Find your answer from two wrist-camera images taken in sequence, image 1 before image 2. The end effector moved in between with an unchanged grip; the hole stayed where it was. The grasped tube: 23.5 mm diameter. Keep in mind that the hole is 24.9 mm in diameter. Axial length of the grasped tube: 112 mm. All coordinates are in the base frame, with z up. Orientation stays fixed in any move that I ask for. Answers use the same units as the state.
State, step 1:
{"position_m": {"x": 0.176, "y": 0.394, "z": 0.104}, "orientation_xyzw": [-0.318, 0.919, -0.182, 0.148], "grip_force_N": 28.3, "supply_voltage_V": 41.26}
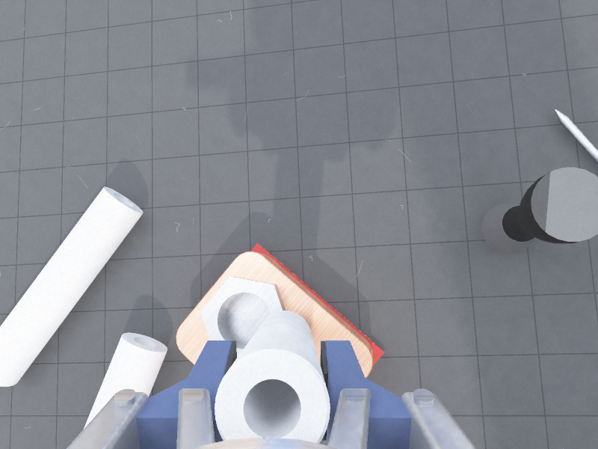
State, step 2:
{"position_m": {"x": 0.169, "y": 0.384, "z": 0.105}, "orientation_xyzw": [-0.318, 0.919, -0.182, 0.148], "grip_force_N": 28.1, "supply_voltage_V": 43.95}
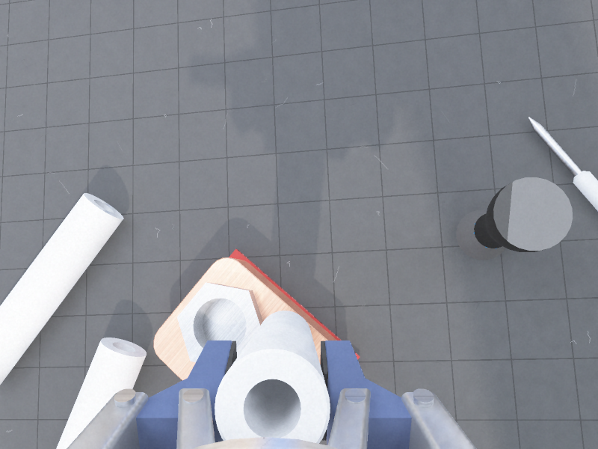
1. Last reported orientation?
[-0.318, 0.919, -0.182, 0.148]
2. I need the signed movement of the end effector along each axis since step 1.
{"x": -0.007, "y": -0.010, "z": 0.001}
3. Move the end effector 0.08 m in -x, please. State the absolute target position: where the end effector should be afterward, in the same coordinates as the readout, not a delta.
{"x": 0.089, "y": 0.384, "z": 0.105}
